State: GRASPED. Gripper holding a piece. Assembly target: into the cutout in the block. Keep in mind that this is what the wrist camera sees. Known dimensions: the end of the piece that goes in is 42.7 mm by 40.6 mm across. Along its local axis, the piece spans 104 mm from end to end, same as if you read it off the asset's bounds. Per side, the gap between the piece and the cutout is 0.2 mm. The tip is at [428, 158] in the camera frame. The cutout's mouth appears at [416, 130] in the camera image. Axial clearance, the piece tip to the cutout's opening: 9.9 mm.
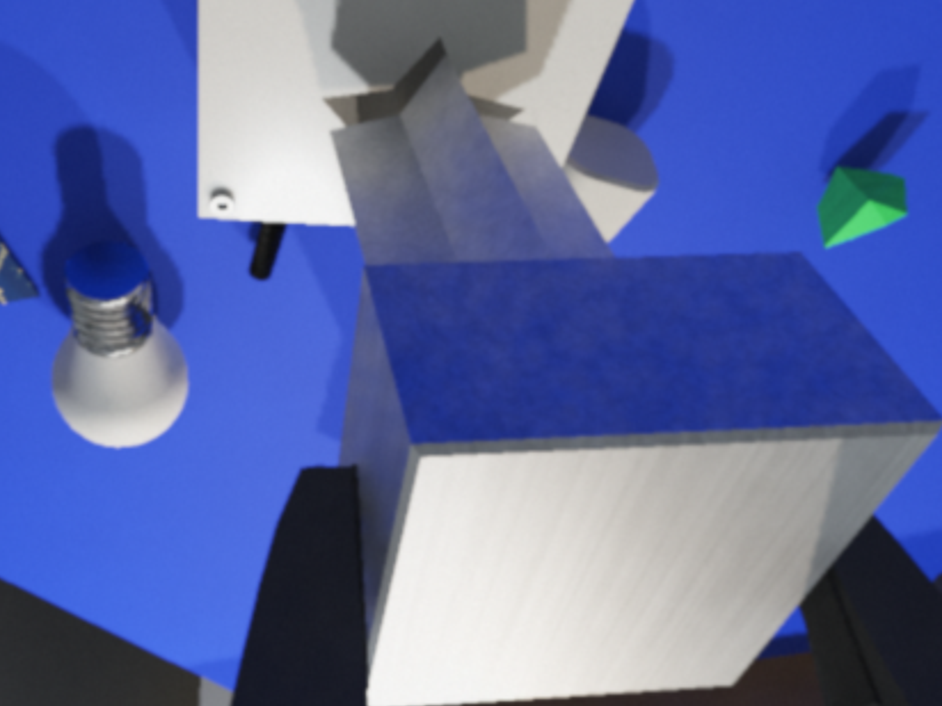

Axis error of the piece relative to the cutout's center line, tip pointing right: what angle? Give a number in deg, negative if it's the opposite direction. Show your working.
Tip at [428, 158]
50 mm back along its center line: [491, 312]
If it were straight, that would be at [453, 349]
The difference has a component of 41.1 px right
At about 6.0 px/mm, that's 41.1 / 6.0 = 6.8 mm
Its back end leans asin(6.8 / 50) = 8° that way, so its tip points left
So: -8

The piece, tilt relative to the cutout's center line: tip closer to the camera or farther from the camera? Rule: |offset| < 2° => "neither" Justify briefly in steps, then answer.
Tip at [428, 158]
50 mm back along its center line: [491, 312]
If it were straight, that would be at [453, 349]
The difference has a component of 26.1 px closer to the camera
At about 3.56 px/mm, that's 26.1 / 3.56 = 7.3 mm
Its back end leans asin(7.3 / 50) = 8° that way, so its tip points farther from the camera
So: farther

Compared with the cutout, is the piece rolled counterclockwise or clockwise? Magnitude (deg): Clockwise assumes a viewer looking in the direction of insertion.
counterclockwise, 2°
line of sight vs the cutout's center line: 40°
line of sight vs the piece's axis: 34°
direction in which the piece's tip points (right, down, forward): [-0.07, -0.70, 0.71]
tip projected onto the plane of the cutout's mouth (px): [423, 127]
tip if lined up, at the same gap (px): [420, 161]
